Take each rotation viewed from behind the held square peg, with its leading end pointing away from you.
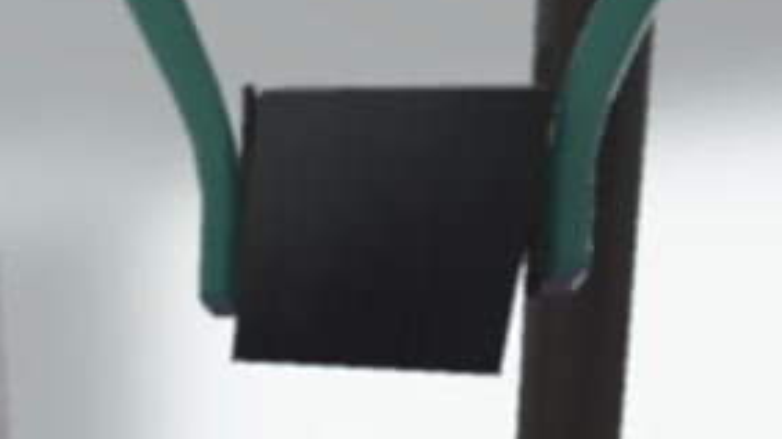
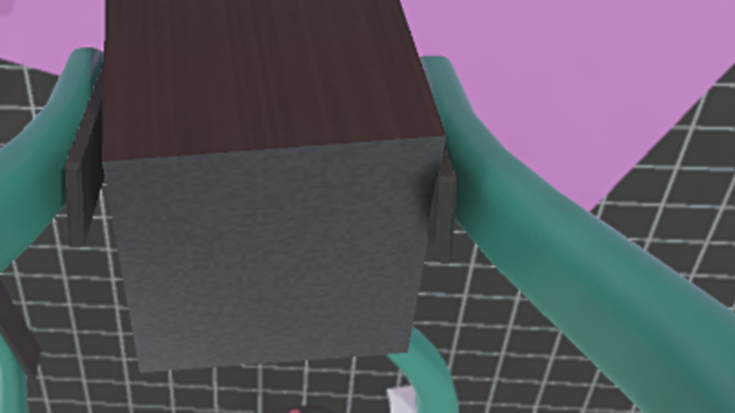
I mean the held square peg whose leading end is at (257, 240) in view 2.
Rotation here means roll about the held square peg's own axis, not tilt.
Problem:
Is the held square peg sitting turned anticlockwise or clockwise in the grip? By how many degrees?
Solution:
anticlockwise, 7°
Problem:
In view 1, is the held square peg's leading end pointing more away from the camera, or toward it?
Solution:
toward
